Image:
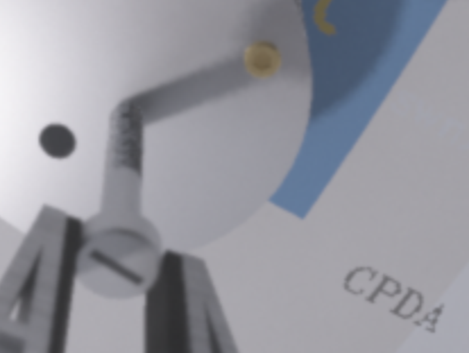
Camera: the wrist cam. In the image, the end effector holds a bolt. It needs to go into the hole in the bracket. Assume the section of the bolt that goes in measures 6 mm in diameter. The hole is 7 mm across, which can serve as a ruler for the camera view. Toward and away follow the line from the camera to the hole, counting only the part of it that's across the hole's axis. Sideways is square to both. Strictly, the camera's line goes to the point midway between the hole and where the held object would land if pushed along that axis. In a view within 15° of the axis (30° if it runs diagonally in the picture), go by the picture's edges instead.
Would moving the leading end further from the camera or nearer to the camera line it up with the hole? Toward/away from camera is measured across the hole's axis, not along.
Further
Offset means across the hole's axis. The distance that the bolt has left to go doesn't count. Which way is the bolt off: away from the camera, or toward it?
toward
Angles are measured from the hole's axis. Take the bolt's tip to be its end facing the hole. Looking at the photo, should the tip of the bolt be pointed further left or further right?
It should be pointed further right.
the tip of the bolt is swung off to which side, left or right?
left
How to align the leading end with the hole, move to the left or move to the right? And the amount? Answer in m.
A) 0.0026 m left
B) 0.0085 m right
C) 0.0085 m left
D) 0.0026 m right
C
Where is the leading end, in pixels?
(126, 117)
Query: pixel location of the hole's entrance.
(57, 141)
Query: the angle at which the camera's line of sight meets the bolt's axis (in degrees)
26 deg
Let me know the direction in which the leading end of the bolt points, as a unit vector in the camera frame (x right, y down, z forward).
[0.01, -0.35, 0.94]
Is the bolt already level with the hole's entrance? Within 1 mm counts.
Yes
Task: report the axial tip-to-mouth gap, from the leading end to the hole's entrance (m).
0.0006 m
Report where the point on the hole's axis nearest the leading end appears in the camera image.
(56, 142)
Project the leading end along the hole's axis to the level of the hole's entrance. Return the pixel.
(127, 115)
